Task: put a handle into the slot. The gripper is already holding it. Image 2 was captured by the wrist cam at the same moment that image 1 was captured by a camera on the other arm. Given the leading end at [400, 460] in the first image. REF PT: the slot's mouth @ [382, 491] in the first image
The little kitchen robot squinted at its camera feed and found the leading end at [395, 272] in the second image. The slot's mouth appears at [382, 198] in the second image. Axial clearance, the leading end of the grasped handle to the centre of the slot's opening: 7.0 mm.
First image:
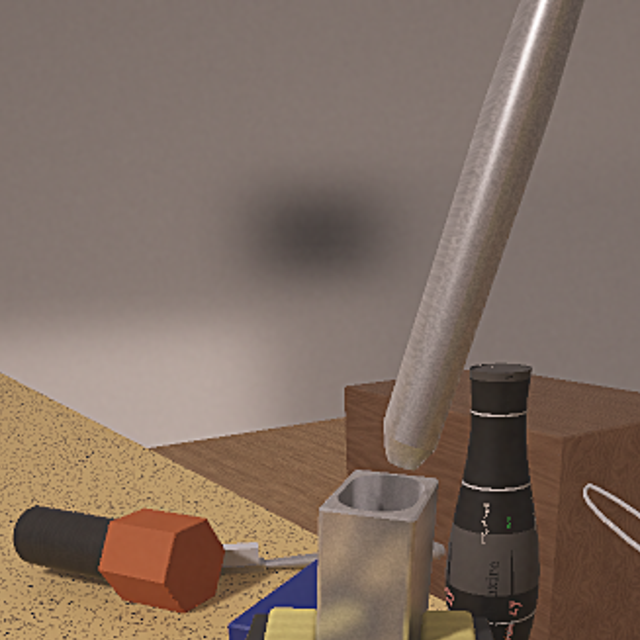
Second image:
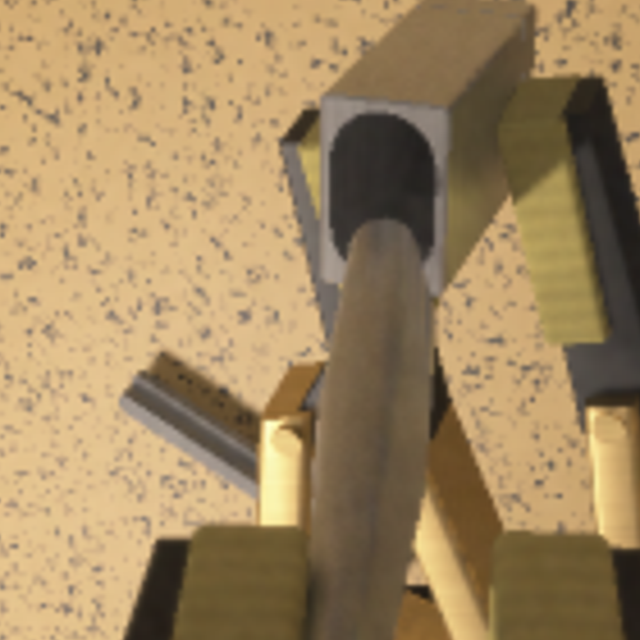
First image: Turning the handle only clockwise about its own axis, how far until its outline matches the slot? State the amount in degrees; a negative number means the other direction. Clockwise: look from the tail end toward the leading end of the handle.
17
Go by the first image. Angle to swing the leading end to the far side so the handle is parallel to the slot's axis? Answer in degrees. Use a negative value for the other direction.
2
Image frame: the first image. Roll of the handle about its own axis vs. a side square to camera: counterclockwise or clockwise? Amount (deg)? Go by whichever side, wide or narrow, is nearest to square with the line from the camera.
10 degrees counterclockwise
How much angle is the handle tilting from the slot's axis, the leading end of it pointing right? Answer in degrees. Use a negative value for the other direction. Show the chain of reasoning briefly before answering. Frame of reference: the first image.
Leading end at [400, 460]
50 mm back along its center line: [521, 90]
If it were straight, that would be at [424, 68]
The difference has a component of 99.6 px right
At about 7.96 px/mm, that's 99.6 / 7.96 = 12.5 mm
Its tail end leans asin(12.5 / 50) = 14° that way, so its leading end points left
Answer: -14
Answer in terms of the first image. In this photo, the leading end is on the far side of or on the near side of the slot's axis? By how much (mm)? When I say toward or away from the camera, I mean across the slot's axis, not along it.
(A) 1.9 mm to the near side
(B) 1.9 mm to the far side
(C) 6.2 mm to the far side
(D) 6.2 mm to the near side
D
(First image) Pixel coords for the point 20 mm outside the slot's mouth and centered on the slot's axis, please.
[389, 363]
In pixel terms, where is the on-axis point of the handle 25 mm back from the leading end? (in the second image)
[384, 355]
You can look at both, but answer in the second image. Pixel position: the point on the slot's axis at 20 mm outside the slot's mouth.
[326, 266]
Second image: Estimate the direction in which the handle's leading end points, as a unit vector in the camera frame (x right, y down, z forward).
[0.05, -0.42, 0.91]
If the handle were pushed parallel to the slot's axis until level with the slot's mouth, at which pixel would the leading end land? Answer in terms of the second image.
[412, 248]
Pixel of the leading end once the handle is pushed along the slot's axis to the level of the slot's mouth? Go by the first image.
[397, 504]
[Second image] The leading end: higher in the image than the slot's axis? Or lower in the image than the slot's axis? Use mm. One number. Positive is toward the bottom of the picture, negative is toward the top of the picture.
5.6
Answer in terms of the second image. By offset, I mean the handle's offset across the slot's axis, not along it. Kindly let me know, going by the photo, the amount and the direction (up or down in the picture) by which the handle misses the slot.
Down, 5.6 mm
